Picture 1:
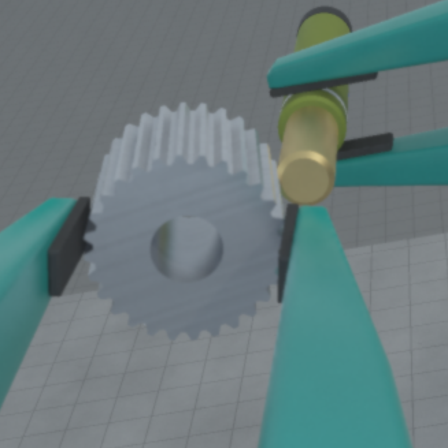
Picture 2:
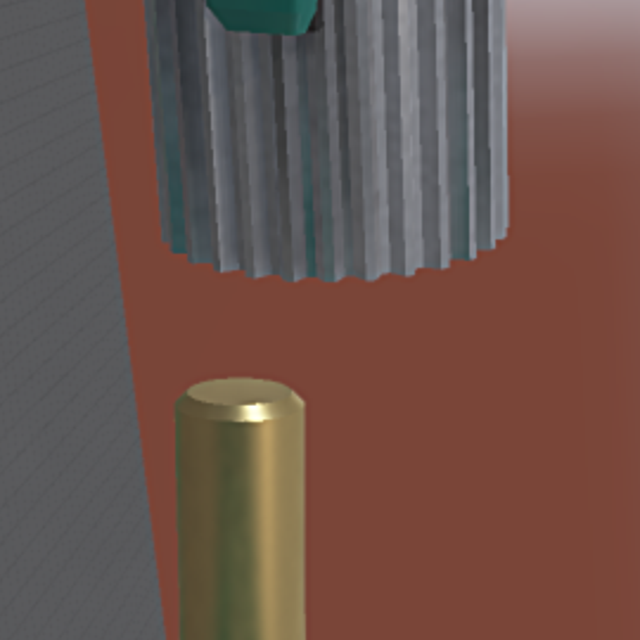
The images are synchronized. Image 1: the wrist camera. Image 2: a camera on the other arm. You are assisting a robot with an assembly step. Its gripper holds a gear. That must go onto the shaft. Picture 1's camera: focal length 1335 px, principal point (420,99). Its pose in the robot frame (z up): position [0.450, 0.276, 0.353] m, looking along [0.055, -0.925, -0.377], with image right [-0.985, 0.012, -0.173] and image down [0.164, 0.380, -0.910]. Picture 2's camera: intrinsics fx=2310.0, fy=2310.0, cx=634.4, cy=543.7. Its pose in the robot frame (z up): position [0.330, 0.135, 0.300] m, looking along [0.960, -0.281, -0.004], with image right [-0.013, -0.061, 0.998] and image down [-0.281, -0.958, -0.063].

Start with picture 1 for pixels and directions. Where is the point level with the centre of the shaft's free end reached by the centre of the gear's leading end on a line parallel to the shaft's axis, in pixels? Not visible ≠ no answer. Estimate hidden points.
(197,168)

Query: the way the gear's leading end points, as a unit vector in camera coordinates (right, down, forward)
[-0.15, -0.28, 0.95]

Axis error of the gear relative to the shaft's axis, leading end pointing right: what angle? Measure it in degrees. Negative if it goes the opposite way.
-6

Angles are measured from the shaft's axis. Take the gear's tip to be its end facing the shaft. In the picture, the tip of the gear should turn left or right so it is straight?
right

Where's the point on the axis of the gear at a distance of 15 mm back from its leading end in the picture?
(187,229)

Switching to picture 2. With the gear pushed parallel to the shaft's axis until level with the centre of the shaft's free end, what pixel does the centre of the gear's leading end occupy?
(335,340)

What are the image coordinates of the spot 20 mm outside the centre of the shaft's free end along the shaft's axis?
(235,83)

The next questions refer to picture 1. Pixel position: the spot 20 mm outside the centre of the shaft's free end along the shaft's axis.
(297,232)

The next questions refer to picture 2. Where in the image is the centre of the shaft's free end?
(239,391)

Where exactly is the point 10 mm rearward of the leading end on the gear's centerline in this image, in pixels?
(330,87)

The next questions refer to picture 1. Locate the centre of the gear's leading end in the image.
(189,187)

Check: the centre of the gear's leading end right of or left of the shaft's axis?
left

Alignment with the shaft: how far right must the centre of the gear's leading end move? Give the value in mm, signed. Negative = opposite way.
15.2

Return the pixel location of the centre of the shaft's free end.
(305,180)

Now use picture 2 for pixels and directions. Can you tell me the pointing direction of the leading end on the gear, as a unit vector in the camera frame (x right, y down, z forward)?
[-0.01, 0.91, 0.42]

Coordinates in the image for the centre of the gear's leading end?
(335,227)

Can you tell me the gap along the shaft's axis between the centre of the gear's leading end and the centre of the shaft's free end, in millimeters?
8.2 mm

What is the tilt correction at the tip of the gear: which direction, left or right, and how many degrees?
Left, 3°

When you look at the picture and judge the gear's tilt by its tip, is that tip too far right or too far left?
The tip is too far right.

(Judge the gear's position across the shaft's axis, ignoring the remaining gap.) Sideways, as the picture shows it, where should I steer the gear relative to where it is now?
Further left

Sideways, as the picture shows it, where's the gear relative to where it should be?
Too far right
